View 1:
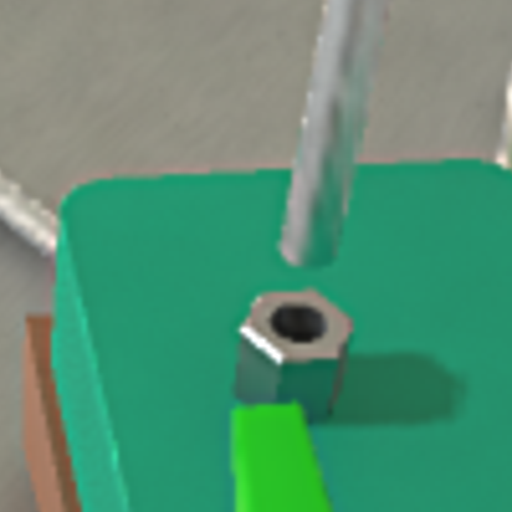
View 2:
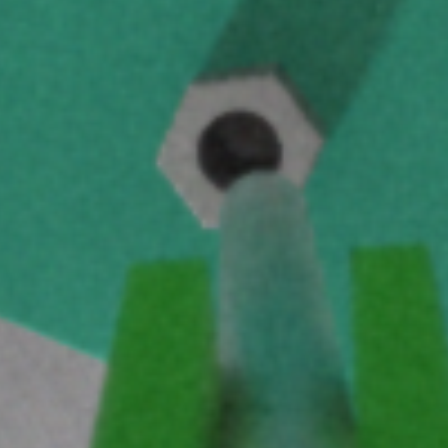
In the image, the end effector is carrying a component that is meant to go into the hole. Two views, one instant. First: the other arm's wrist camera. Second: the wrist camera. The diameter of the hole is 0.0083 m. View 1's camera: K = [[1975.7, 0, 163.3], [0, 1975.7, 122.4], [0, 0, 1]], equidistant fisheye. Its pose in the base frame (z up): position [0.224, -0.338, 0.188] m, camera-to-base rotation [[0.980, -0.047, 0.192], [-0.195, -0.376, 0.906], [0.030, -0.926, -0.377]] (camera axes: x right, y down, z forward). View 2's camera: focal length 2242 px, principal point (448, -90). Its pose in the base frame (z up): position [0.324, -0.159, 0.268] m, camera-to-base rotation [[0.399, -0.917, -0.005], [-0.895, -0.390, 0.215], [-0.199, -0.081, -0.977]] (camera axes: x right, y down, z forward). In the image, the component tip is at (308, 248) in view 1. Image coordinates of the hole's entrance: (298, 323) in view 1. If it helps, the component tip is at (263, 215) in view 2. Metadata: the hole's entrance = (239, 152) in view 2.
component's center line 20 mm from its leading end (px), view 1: (331, 134)
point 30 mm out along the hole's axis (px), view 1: (325, 152)
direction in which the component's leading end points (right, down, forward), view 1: [-0.10, 0.76, 0.65]
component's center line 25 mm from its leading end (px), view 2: (269, 272)
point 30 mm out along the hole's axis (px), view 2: (216, 197)
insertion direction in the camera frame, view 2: [-0.03, -0.02, 1.00]
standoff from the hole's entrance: 0.018 m
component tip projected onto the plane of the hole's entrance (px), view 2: (273, 187)
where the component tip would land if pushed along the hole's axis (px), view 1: (293, 345)

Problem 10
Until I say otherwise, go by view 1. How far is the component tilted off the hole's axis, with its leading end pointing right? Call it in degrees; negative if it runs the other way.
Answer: -2

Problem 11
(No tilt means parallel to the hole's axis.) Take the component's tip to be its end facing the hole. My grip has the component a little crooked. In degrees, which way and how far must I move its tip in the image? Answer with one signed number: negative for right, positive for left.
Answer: -2°

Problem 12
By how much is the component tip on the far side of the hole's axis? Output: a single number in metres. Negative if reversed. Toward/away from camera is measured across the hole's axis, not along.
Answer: -0.005

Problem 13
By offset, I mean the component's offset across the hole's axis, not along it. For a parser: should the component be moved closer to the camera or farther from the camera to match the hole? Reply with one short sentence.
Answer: It should be moved farther from the camera.

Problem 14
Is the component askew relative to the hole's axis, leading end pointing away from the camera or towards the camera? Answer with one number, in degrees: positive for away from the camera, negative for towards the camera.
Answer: 4

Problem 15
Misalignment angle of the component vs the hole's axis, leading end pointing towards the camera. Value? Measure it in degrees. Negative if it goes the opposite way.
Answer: -4
